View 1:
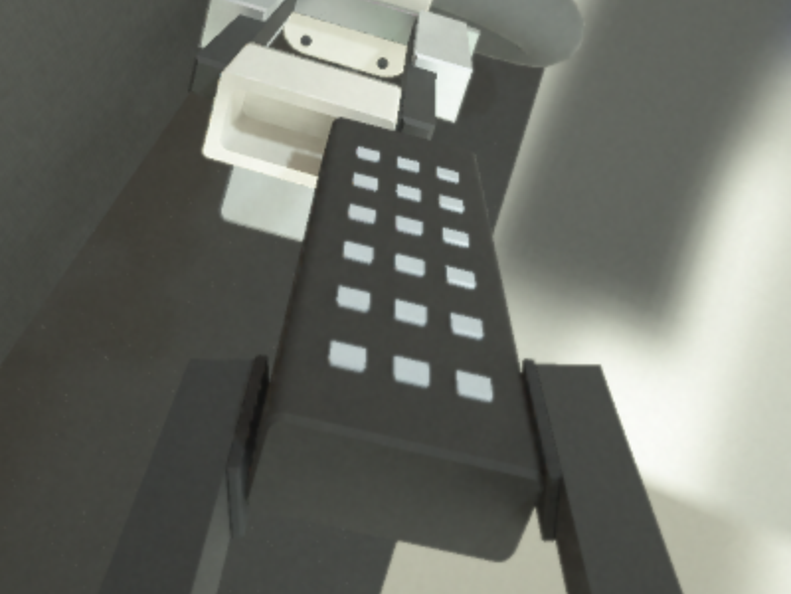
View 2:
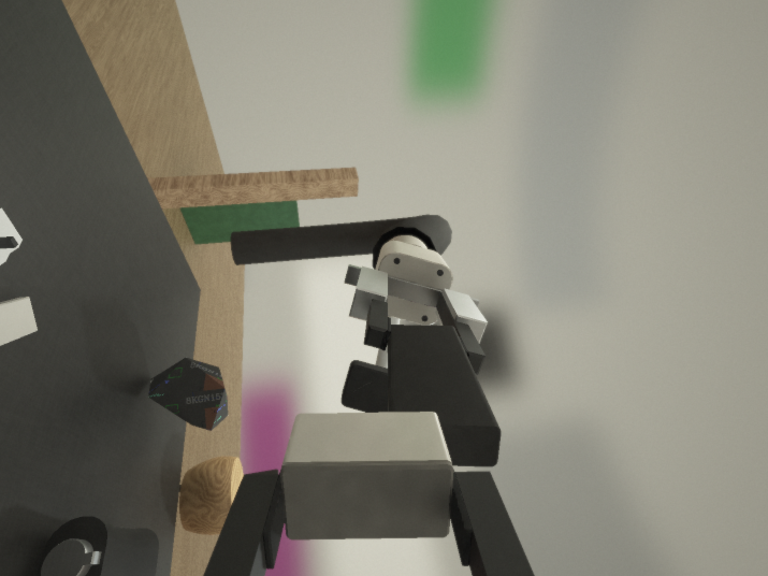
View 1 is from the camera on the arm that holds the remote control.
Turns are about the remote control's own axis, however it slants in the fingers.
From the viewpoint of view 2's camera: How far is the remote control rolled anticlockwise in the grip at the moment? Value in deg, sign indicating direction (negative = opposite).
15
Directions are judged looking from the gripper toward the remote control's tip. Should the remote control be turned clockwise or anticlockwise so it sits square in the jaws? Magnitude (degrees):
anticlockwise, 15 degrees
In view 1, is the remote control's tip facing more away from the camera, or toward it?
away
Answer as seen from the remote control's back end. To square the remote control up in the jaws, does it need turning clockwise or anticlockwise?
anticlockwise
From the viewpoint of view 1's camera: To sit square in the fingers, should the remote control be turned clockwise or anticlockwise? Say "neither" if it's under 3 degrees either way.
anticlockwise
